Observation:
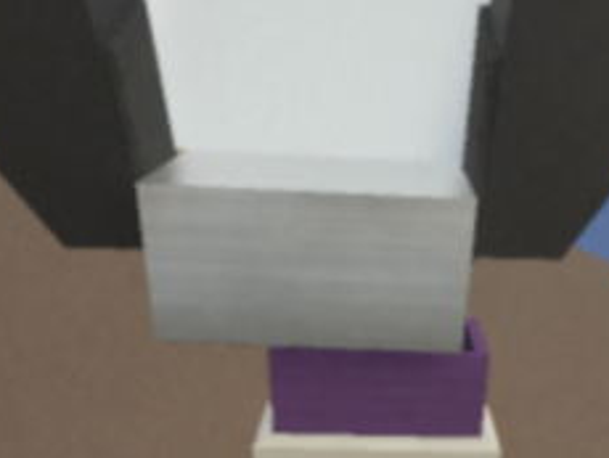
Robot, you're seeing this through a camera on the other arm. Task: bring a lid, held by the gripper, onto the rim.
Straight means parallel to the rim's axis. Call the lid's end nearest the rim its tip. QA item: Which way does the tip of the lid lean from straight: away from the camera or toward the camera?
The tip leans 3° away from the camera.

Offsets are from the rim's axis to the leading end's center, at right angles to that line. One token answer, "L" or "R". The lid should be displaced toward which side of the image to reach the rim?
R

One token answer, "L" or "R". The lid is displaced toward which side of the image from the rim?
L

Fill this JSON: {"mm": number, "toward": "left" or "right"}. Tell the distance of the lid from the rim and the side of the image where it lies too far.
{"mm": 6.0, "toward": "left"}
